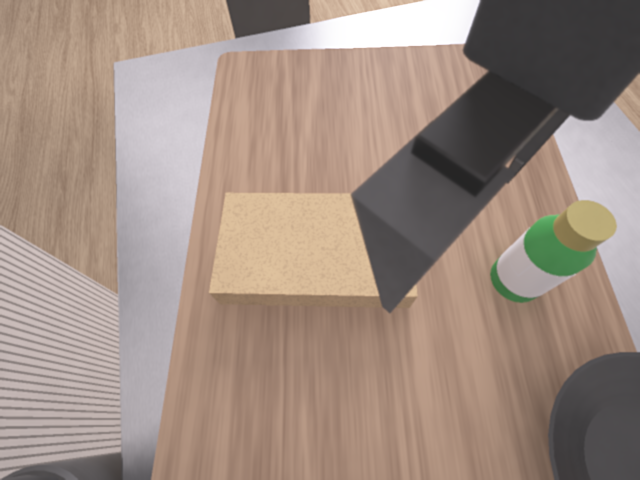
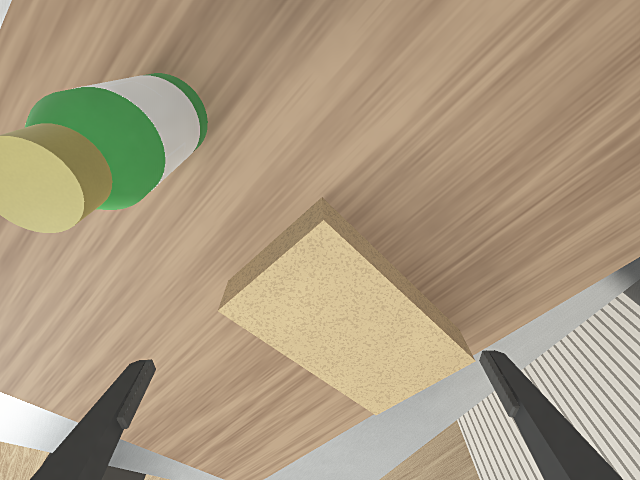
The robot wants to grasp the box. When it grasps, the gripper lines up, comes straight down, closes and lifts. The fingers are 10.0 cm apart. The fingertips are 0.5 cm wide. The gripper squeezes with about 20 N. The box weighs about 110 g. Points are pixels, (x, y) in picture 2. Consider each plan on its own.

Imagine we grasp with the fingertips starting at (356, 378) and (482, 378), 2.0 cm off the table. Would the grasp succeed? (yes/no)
no

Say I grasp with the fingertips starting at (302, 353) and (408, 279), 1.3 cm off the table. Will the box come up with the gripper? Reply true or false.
true

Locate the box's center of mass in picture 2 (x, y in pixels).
(352, 321)

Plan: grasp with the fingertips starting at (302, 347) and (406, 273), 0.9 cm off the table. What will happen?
It's held firmly, and lifts cleanly.

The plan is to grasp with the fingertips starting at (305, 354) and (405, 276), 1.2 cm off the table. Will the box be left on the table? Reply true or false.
false

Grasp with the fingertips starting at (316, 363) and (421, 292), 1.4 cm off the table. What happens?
It's held firmly, and lifts cleanly.

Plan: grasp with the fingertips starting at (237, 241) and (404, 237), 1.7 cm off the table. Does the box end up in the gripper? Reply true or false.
false

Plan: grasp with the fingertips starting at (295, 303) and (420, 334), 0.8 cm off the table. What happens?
A finger hits the box on the way in.

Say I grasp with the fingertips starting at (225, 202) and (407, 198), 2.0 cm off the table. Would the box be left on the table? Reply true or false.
true

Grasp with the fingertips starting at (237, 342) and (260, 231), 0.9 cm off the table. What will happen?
It slips out as the fingers close.

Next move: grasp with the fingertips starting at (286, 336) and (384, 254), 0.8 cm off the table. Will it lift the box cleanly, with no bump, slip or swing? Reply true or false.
true

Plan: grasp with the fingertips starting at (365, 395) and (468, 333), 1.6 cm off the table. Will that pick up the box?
Yes.
